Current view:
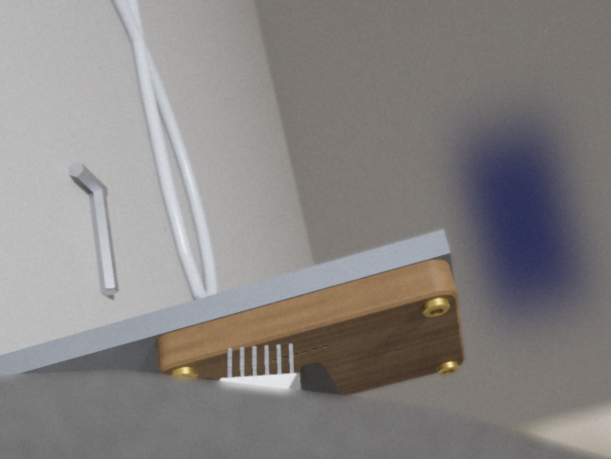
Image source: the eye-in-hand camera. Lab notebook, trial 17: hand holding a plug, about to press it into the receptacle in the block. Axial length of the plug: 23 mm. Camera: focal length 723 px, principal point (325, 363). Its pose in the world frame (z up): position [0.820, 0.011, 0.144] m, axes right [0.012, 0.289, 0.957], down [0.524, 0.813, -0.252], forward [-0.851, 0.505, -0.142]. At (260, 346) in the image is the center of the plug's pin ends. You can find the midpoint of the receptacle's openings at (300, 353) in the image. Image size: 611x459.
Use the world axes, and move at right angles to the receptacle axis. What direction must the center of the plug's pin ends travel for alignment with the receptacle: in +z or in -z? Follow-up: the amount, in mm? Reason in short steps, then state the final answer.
Move right ≈ 8.4 mm, along [-0.13, 0.16, 0.98]
Move away from the camera ≈ 25.0 mm, along [-0.63, 0.75, -0.21]
z: 8.4 × 0.98 + 25.0 × -0.21 = 3.0 mm
So: +z, 3.0 mm

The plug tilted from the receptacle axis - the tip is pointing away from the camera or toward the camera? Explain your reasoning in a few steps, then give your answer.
If it were straight, the plug would be seen about 69° from end-on
It's seen about 63° from end-on
Its back end leans 69 - 63 = 6° toward the camera, so its tip points away from the camera
So: Away

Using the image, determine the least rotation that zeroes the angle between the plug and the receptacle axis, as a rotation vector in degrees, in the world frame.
[4, -5, 8]

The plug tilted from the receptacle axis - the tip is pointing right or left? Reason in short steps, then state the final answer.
Tip at (260, 346)
10 mm back along its center line: (261, 390)
If it were straight, that would be at (268, 391)
The difference has a component of 6.8 px left
At about 4.94 px/mm, that's 6.8 / 4.94 = 1.4 mm
Its back end leans asin(1.4 / 10) = 8° that way, so its tip points right
So: Right

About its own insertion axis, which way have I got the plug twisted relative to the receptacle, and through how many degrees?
Clockwise, through 11 degrees.

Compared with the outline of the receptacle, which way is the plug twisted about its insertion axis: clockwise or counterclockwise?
It's twisted clockwise.

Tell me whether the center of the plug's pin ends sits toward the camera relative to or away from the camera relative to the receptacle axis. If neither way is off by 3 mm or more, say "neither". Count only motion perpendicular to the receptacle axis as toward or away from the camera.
Toward

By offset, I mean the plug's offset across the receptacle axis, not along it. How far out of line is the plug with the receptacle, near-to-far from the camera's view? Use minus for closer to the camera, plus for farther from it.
-25.0 mm

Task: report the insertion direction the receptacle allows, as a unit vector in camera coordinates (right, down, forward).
[-0.20, -0.93, 0.32]

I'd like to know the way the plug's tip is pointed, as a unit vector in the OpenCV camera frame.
[-0.06, -0.90, 0.44]

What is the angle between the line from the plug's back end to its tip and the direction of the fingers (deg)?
49 degrees

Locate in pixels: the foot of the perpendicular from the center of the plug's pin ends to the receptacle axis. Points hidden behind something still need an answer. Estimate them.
(304, 376)

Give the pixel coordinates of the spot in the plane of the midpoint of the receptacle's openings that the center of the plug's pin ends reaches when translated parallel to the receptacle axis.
(255, 320)

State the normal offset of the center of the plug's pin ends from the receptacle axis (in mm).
26.3 mm
